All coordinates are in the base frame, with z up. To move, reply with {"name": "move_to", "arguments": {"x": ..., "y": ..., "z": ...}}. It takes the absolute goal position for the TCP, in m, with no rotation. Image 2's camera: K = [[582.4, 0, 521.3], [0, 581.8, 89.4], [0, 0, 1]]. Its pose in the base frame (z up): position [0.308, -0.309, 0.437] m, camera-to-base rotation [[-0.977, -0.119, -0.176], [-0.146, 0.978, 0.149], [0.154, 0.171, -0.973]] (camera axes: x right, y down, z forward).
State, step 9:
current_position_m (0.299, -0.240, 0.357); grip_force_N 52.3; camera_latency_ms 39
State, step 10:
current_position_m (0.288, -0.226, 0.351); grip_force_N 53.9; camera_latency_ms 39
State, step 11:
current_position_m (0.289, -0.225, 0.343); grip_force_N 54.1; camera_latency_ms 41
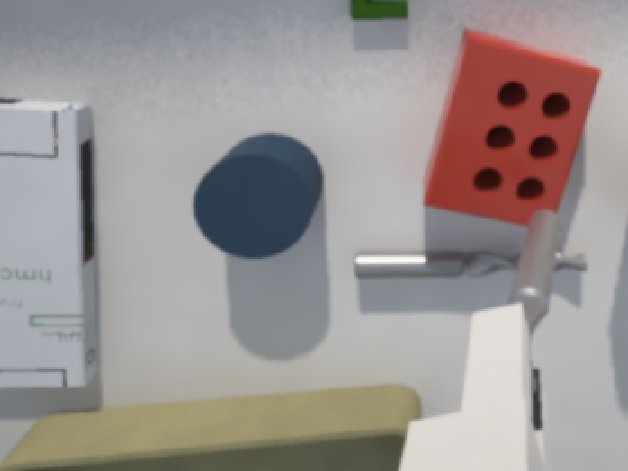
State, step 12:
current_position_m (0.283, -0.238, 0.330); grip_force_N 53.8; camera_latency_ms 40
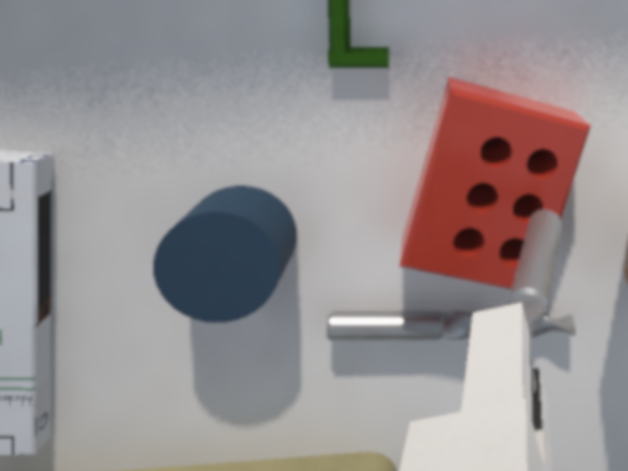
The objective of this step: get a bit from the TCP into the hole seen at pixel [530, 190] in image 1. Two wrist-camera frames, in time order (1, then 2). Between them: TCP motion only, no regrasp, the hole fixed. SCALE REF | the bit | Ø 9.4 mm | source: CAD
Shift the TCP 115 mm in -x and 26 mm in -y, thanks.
{"name": "move_to", "arguments": {"x": 0.168, "y": -0.264, "z": 0.330}}
